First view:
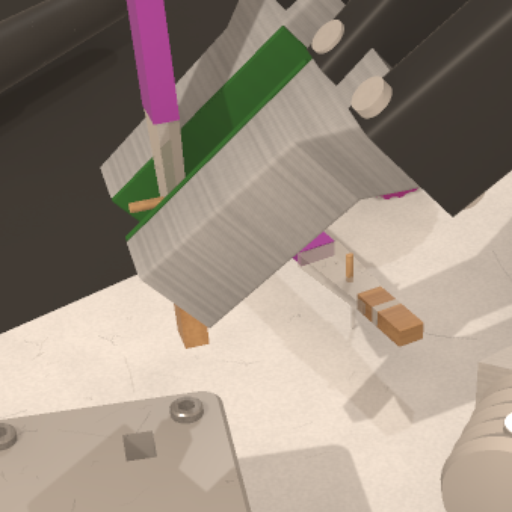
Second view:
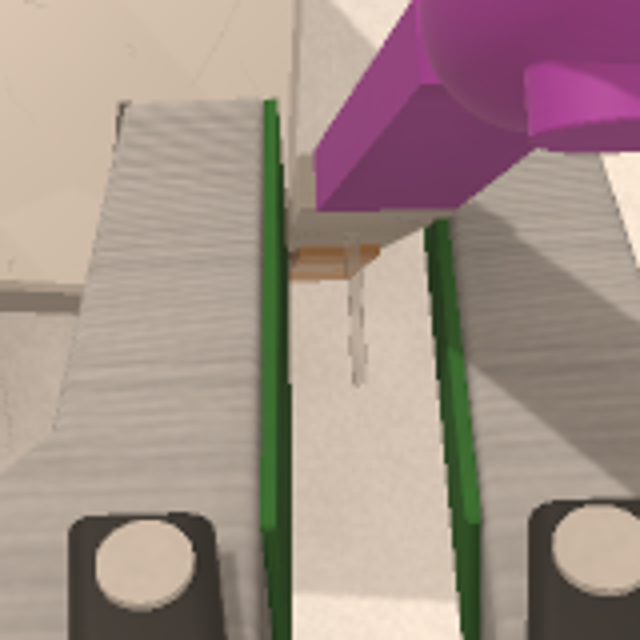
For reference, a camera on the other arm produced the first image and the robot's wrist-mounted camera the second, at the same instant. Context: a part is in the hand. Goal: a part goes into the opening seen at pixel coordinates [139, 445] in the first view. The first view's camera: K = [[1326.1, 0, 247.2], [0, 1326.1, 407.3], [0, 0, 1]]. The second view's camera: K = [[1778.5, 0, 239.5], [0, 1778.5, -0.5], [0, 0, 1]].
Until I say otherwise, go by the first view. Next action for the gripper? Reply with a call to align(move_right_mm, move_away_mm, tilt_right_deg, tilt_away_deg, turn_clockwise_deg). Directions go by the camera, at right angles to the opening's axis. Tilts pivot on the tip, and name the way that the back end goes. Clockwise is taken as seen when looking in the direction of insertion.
align(-9.2, -13.2, 3, -4, 5)
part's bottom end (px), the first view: (193, 338)
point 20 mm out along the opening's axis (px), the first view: (124, 326)
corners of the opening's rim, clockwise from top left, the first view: (122, 435), (152, 430), (157, 456), (126, 461)
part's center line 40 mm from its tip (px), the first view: (154, 68)
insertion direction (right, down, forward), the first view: [0.05, 0.79, 0.61]
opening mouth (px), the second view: (153, 130)
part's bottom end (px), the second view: (311, 257)
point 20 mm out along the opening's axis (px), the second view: (140, 84)
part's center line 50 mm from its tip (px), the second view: (439, 122)
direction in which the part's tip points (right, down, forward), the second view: [-0.08, 0.26, 0.96]
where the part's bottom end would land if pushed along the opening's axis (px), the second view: (307, 266)
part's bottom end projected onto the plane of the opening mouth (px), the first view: (197, 383)
